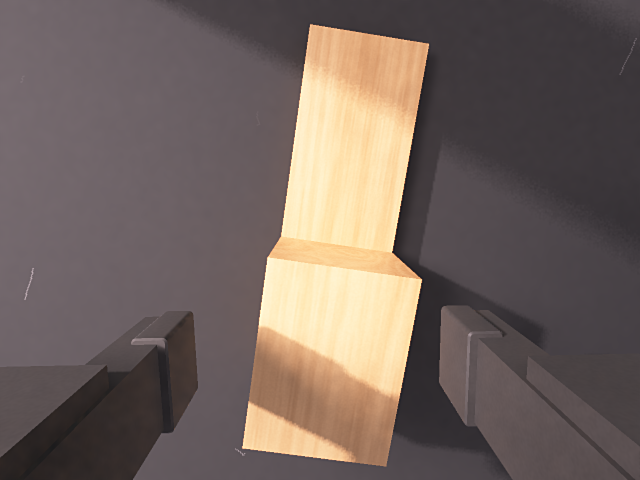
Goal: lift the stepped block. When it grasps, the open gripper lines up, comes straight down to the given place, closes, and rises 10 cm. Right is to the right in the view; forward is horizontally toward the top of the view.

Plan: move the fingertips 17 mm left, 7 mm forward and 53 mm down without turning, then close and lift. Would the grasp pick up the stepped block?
No
